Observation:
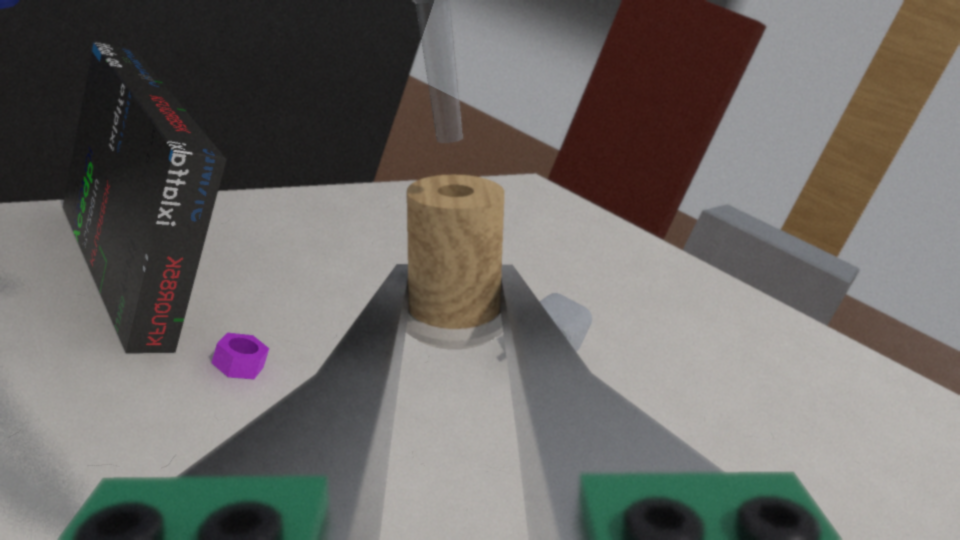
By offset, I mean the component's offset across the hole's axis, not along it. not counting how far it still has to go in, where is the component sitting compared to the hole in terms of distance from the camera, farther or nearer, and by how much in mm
nearer, 3.5 mm

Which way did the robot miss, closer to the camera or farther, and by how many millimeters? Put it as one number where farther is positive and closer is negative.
-3.5 mm

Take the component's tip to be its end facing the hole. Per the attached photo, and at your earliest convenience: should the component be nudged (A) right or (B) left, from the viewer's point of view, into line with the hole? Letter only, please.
A

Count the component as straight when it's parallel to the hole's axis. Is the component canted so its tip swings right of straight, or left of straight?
Right

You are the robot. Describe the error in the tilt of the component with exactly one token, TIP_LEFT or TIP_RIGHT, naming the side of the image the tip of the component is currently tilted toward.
TIP_RIGHT
